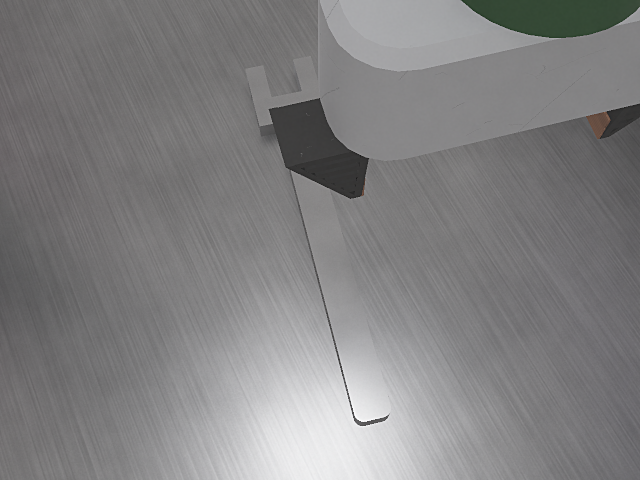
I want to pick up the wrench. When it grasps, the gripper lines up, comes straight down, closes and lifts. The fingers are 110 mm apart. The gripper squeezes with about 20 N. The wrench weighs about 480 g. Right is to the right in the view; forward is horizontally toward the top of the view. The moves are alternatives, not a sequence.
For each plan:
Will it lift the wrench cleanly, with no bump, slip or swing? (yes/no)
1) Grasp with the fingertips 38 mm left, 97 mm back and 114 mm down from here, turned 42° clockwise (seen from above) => no
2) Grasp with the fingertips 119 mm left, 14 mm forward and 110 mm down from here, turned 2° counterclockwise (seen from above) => no
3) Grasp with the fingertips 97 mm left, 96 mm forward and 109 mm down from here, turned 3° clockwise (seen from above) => no
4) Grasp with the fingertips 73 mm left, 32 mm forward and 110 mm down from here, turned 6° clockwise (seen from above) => yes
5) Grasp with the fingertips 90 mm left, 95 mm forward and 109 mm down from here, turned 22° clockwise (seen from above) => no
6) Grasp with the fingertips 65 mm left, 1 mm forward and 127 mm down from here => no
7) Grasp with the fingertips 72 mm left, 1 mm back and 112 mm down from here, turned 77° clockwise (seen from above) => no
